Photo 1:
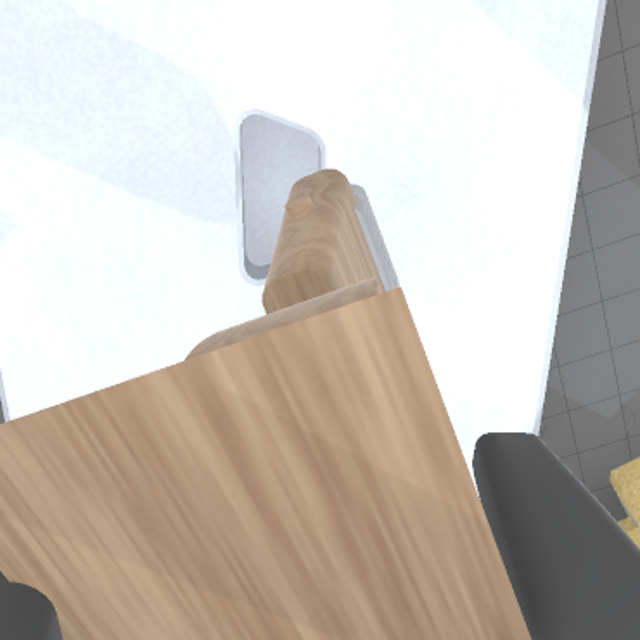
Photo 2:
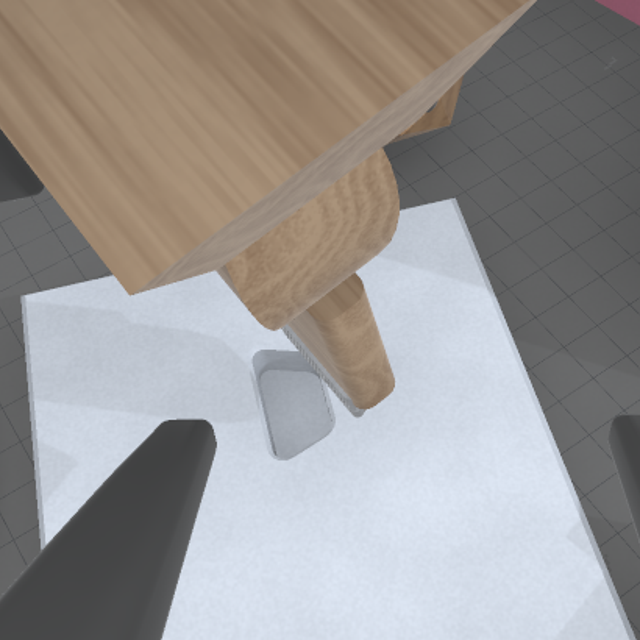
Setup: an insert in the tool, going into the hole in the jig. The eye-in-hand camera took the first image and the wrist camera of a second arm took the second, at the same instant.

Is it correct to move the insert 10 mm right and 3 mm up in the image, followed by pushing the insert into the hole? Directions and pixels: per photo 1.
Not yet. That move goes the wrong way. Swing the insert's back end 7° right and 7° up in the image, pivoting on its tip. Twist it 22° clockwise, as seen from its back end. Shift the insert 10 mm left and 3 mm up in the image. Then guide it straight in.
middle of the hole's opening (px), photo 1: [281, 201]
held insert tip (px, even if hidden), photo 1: [352, 241]
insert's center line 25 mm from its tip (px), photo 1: [339, 325]
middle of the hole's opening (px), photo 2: [292, 395]
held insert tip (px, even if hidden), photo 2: [342, 363]
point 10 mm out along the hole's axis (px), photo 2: [282, 366]
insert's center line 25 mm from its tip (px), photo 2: [309, 289]
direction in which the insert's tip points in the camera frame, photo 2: [0.09, 0.25, 0.96]
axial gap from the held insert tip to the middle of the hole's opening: 11 mm
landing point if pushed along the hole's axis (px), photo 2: [348, 396]
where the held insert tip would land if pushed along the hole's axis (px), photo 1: [347, 222]
